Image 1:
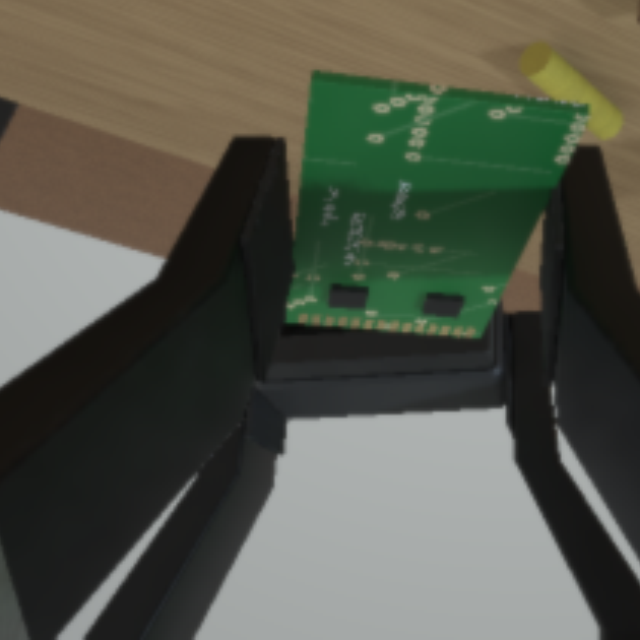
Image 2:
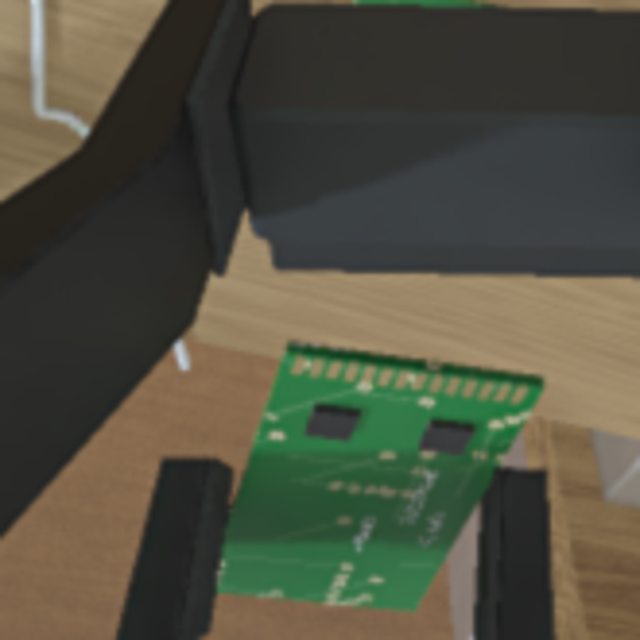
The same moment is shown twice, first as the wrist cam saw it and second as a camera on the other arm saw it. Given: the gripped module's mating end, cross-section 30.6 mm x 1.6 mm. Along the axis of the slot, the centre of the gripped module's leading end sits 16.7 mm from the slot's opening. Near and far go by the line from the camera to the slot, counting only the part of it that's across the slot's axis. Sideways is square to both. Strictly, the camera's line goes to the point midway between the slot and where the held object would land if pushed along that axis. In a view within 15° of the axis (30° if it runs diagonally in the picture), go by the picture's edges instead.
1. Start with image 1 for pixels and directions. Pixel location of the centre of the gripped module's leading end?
[384, 325]

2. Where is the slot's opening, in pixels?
[371, 322]

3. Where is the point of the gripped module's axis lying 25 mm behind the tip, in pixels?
[405, 257]

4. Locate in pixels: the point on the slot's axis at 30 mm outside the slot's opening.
[335, 252]

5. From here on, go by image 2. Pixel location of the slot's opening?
[468, 225]

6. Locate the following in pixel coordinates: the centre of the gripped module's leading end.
[418, 364]

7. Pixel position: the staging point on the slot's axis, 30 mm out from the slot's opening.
[473, 372]

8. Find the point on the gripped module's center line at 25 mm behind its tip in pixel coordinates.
[372, 464]

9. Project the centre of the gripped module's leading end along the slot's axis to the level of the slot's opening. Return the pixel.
[411, 278]

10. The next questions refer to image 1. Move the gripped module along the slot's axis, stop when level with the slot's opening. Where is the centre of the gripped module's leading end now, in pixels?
[401, 360]

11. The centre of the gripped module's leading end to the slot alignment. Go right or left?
Left

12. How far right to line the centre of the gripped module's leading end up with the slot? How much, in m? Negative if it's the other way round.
-0.0016

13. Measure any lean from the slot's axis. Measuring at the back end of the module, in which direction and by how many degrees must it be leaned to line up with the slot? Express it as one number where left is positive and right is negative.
+14.7°

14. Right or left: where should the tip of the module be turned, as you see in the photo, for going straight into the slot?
right

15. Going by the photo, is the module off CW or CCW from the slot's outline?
It's off 2.0° CW.

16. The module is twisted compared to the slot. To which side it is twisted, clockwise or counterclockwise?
Clockwise

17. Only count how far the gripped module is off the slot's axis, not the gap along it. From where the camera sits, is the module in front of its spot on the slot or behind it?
in front

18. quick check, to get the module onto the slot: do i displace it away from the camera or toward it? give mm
away from the camera, 8.5 mm
